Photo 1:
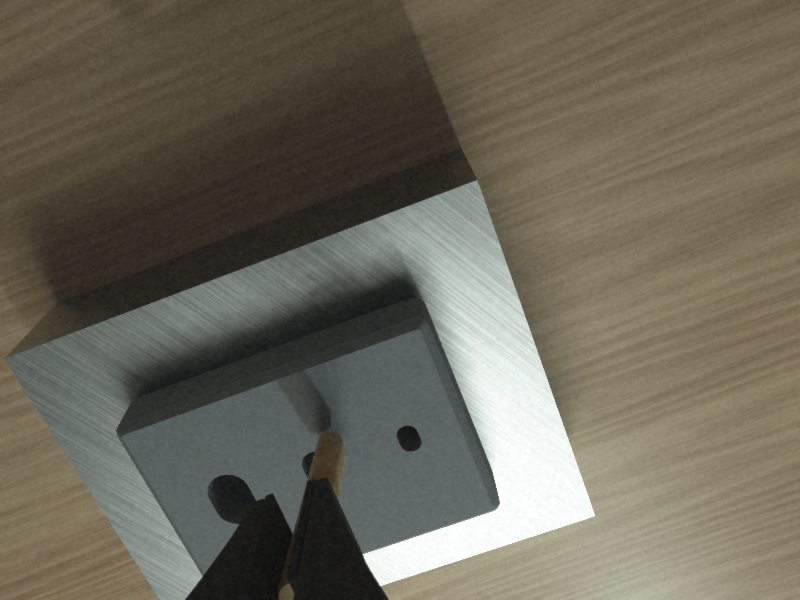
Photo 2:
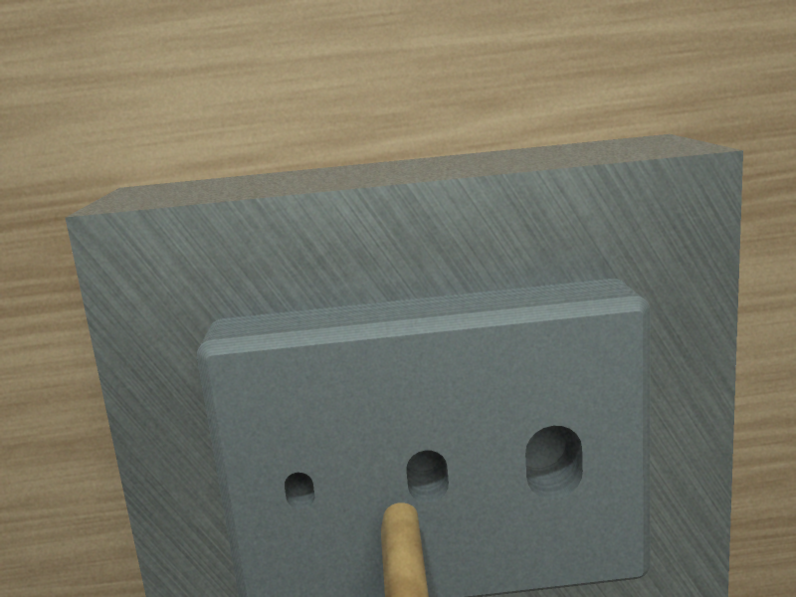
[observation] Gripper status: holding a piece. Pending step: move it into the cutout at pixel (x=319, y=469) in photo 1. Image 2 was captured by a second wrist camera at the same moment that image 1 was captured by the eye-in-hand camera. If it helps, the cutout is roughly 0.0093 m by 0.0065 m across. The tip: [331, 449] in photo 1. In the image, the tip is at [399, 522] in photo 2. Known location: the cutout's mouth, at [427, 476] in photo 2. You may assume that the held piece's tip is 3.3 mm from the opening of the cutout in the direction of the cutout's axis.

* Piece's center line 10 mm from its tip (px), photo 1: [326, 471]
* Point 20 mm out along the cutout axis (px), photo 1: [313, 530]
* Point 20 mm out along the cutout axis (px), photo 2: [441, 550]
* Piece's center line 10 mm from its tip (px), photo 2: [403, 568]
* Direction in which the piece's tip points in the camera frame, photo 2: [-0.07, -0.42, 0.91]
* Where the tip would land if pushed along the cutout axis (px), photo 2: [397, 511]
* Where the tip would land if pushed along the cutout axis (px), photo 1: [332, 440]
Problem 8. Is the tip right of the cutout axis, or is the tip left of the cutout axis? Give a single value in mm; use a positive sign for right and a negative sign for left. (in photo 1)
2.1
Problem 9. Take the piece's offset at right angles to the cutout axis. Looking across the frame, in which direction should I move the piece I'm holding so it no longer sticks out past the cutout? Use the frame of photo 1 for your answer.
To the left.
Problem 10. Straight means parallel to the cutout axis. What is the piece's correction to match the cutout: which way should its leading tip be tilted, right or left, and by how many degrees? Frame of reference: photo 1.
Left, 4 degrees
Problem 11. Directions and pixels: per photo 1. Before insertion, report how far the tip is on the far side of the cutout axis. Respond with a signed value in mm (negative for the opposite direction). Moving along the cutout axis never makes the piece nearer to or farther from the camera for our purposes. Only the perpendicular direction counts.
-7.4
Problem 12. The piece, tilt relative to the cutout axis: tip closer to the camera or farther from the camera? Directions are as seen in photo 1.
Farther
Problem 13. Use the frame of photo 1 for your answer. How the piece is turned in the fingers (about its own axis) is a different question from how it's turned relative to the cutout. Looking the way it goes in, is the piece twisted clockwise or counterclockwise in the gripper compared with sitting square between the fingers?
It's twisted clockwise in the gripper.
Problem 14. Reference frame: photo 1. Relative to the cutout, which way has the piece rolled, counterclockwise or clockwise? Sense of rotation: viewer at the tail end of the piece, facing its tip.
Clockwise
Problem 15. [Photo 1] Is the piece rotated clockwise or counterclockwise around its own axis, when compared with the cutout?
Clockwise
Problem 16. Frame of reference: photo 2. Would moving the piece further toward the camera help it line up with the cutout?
Yes
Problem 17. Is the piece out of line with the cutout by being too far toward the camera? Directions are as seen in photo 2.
No
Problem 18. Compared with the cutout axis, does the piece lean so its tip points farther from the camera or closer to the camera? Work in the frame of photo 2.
Closer
